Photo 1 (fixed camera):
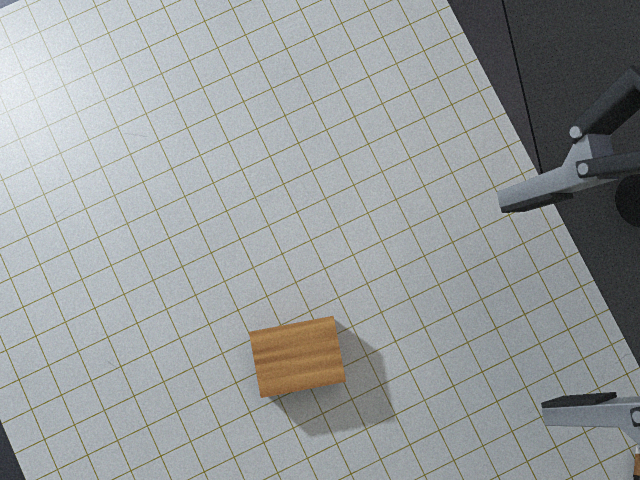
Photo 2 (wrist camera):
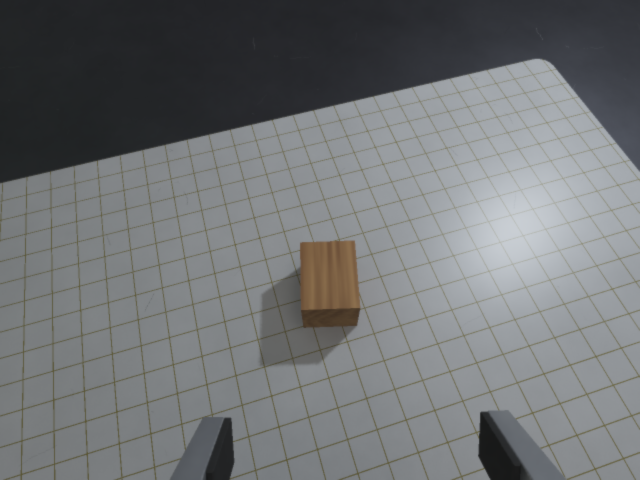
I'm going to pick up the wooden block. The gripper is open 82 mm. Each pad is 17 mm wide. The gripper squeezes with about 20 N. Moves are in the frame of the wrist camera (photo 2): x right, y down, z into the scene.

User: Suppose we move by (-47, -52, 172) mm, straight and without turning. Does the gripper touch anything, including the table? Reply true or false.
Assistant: true

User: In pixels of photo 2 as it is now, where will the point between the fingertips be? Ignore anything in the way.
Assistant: (270, 259)

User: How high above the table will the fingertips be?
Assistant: 14 mm
